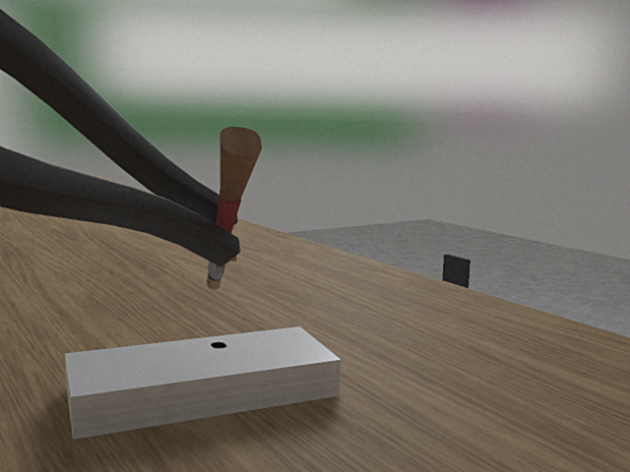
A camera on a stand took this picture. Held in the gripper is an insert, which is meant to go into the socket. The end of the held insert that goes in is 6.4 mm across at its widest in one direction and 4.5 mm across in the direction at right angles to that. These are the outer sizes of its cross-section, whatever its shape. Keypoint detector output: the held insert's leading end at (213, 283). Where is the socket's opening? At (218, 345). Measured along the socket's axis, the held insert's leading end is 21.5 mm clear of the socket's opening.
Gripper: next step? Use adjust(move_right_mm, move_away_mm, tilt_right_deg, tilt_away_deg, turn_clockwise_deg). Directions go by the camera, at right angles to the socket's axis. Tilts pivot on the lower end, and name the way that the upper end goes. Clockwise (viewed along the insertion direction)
adjust(1.7, -4.0, -8, 34, -10)
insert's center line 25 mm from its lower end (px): (223, 232)
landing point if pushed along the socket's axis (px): (213, 341)
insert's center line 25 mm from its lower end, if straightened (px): (212, 212)
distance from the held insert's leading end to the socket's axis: 4.4 mm
